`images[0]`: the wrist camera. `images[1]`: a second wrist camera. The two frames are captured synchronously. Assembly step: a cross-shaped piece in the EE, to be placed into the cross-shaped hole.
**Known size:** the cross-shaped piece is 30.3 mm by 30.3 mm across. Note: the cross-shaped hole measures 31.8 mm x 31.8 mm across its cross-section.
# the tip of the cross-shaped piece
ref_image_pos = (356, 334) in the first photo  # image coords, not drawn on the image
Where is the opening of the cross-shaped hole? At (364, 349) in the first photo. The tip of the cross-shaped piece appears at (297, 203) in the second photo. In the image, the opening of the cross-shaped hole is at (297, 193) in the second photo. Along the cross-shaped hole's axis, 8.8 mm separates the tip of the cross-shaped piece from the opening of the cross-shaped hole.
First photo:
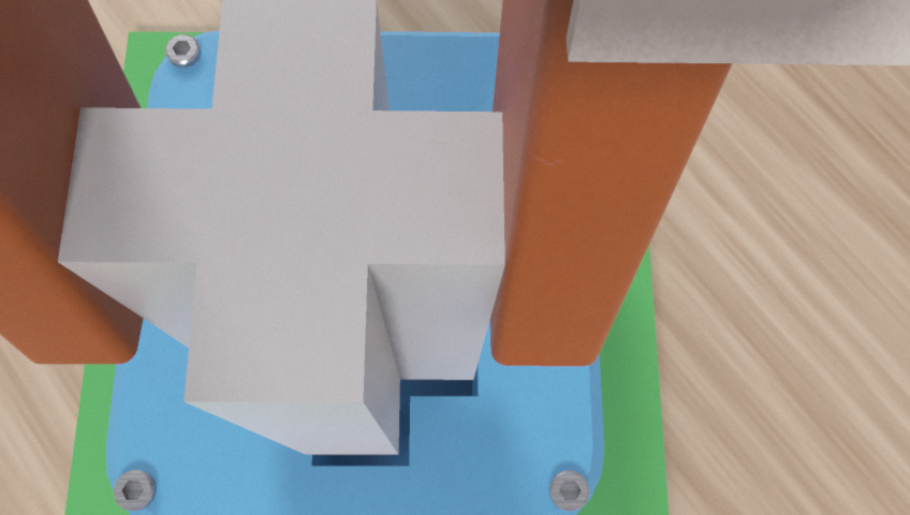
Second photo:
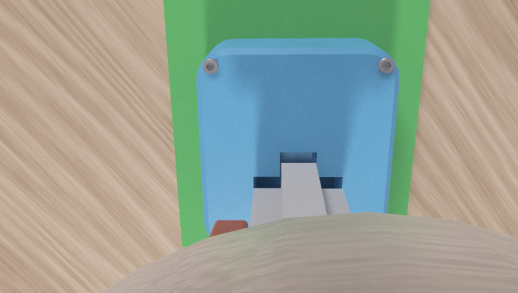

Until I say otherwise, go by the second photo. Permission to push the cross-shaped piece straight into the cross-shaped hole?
Yes. It's lined up and straight, so guide it straight in.

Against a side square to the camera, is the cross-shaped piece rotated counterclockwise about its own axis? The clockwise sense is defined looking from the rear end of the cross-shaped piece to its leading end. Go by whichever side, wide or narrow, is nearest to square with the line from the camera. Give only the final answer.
no

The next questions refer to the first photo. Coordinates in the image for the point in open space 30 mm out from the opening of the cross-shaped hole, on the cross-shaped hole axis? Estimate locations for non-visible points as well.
(340, 295)

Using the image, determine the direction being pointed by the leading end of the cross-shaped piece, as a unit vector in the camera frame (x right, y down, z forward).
[-0.02, 0.29, 0.96]

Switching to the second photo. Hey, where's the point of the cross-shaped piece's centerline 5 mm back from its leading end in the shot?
(298, 210)

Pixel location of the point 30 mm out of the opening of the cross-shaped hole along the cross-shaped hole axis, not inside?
(301, 236)

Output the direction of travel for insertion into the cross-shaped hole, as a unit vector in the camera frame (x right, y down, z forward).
[0.04, -0.34, 0.94]

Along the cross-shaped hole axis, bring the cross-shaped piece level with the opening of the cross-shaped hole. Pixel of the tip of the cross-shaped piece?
(296, 192)

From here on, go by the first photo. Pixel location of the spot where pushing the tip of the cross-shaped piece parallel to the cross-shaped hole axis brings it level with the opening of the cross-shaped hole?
(362, 347)
